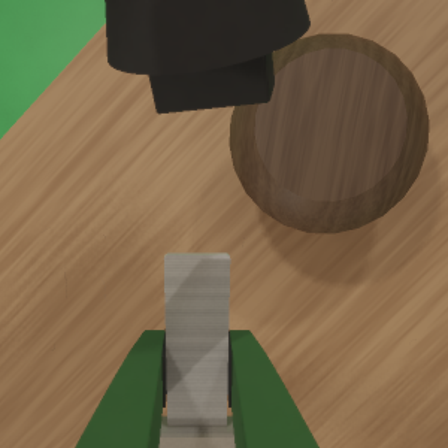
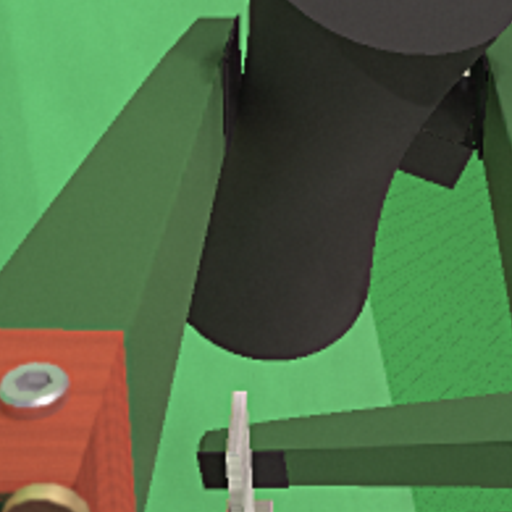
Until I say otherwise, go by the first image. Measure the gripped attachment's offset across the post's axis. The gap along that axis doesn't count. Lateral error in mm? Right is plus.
3.7 mm
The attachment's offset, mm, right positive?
3.7 mm
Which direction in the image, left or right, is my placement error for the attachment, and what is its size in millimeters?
Right, 3.7 mm
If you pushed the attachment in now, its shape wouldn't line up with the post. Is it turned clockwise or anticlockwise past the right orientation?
It's turned clockwise past it.
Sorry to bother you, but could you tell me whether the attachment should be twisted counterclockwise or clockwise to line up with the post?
Counterclockwise
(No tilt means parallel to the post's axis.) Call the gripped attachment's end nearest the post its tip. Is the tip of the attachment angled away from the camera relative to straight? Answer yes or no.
yes
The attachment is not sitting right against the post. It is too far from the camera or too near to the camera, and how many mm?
Too near to the camera, by 4.6 mm.
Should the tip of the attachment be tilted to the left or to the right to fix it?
The tip should be tilted to the left.
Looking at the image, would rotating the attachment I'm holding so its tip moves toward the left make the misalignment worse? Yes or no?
No
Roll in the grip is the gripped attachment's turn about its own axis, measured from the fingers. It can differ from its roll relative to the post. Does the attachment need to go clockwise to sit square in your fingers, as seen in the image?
No
